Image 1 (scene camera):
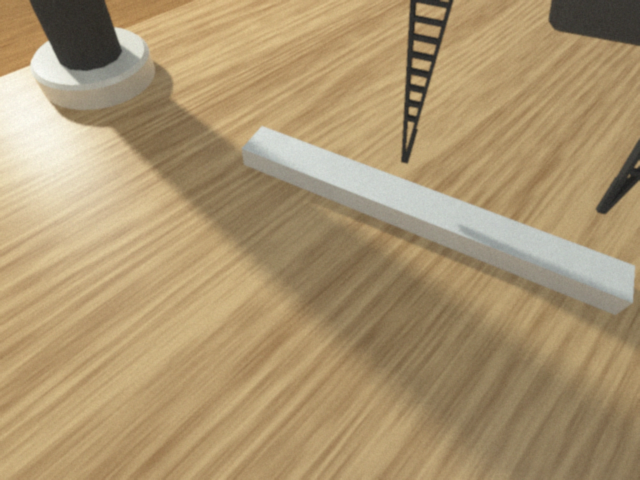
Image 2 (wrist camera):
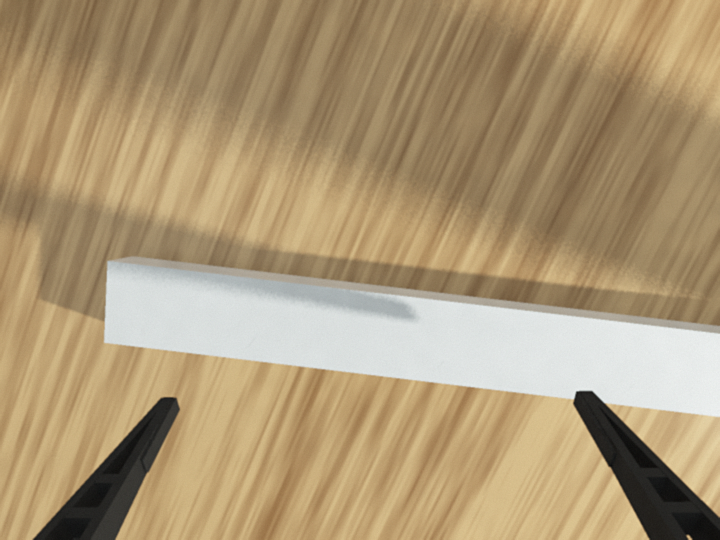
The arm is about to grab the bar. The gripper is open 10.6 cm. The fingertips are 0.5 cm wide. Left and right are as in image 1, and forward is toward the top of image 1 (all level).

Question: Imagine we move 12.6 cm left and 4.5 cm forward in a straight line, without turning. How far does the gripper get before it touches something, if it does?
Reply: All the way
